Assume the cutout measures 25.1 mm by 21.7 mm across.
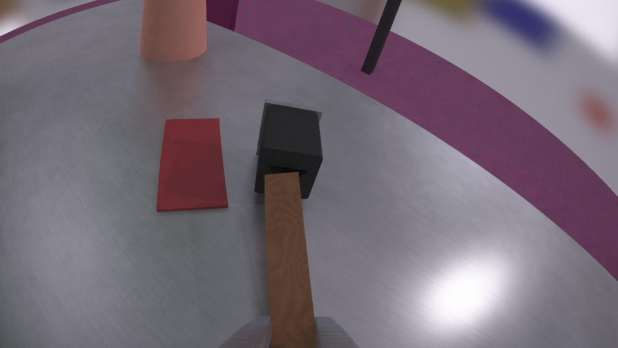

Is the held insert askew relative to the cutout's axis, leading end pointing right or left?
Left
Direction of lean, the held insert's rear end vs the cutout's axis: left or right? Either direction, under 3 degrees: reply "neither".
Right
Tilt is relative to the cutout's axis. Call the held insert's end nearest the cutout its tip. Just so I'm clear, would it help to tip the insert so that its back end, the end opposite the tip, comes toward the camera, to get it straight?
Yes
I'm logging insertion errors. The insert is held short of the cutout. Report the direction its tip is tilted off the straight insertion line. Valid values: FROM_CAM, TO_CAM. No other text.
TO_CAM
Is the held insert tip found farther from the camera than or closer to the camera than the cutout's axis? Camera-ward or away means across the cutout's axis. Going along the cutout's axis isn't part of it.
Closer
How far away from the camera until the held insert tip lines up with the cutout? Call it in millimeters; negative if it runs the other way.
3
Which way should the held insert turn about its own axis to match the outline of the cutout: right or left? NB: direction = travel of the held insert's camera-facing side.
Right
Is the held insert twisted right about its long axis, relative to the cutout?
No
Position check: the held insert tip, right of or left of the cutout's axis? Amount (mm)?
Left, 3 mm
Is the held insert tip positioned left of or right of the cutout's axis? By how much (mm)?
Left, 3 mm
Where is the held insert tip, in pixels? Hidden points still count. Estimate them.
x=282, y=178
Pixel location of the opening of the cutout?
x=286, y=175
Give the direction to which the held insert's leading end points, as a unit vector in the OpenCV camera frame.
[-0.11, -0.80, 0.59]
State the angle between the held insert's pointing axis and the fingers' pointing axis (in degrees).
53.7 degrees
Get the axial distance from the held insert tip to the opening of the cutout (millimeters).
6 mm
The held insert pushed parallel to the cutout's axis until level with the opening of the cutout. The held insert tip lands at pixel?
x=282, y=172
